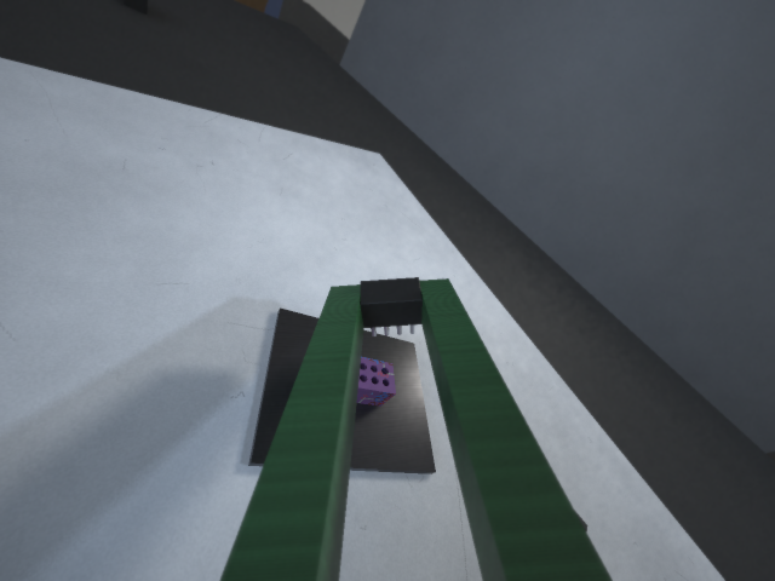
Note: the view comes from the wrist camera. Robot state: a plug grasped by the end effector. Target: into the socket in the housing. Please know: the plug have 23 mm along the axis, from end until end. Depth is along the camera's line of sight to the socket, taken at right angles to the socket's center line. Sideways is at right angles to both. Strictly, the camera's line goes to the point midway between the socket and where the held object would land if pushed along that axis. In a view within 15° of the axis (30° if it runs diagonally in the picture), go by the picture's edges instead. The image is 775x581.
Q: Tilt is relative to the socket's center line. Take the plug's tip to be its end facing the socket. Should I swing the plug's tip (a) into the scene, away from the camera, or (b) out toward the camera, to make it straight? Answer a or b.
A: b

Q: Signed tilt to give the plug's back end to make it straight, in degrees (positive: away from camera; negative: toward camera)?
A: +23°

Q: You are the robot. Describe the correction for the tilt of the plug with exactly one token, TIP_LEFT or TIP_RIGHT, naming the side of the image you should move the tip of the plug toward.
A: TIP_LEFT

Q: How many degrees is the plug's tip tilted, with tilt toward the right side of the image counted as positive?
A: 25°

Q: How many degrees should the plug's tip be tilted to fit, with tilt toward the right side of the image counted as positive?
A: -25°

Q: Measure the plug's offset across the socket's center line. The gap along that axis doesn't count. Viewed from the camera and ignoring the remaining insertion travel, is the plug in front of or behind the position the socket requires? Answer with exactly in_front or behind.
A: behind
